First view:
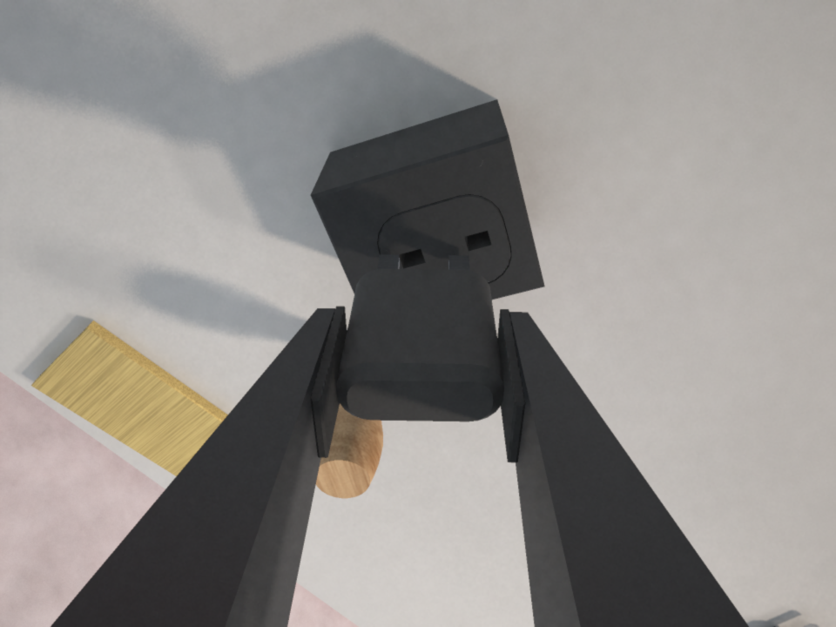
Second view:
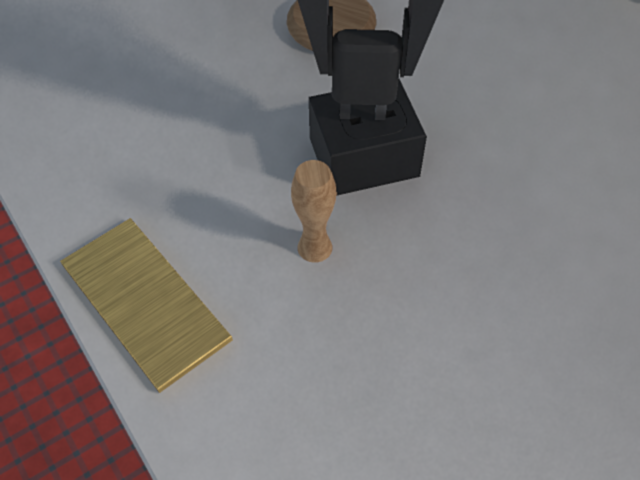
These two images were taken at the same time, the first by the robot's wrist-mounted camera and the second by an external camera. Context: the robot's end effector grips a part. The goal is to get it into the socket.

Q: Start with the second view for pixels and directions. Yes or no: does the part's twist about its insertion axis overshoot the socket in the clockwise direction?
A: Yes
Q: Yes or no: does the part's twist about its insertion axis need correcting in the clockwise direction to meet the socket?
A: No
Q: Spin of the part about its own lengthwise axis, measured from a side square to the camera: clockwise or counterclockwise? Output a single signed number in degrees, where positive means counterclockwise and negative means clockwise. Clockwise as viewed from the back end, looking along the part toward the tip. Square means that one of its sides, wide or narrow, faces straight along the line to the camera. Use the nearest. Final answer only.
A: 2
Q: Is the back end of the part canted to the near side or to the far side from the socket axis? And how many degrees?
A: Near side, 1 degree
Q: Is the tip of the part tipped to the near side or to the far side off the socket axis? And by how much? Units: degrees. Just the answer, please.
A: Far side, 1 degree
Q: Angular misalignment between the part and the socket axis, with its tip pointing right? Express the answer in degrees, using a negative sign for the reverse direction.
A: 0
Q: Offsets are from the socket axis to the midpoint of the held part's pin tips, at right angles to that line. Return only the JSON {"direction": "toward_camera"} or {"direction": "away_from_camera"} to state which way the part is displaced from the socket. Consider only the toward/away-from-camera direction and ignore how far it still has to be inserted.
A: {"direction": "toward_camera"}
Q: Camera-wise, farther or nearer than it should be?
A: Nearer
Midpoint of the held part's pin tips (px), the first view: (424, 259)
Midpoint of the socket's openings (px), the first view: (444, 249)
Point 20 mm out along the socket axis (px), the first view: (445, 281)
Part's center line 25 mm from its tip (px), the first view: (422, 303)
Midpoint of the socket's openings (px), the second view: (372, 117)
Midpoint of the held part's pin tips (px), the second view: (362, 117)
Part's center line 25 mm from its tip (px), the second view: (364, 89)
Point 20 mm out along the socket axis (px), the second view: (374, 94)
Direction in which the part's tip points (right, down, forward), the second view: [0.00, 0.54, 0.84]
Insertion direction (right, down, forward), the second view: [0.01, 0.55, 0.83]
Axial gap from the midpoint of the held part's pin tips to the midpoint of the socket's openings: 2.3 mm
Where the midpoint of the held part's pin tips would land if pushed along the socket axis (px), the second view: (362, 120)
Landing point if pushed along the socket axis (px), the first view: (424, 256)
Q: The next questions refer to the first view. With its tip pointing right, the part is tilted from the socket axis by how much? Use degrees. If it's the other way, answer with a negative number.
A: 0
